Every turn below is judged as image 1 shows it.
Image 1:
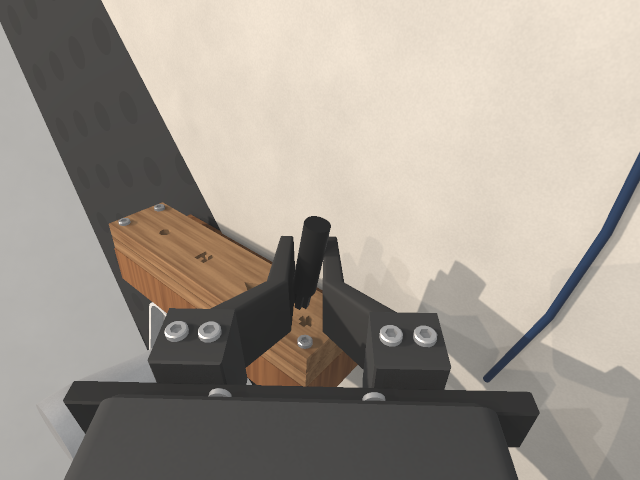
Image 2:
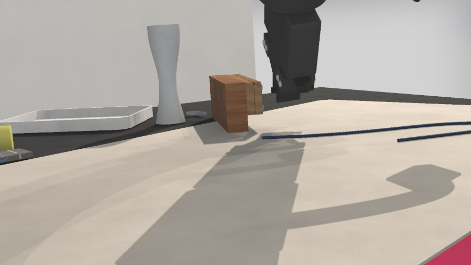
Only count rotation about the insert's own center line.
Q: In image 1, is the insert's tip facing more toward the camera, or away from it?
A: away
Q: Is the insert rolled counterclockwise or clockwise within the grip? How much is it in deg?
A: clockwise, 25°
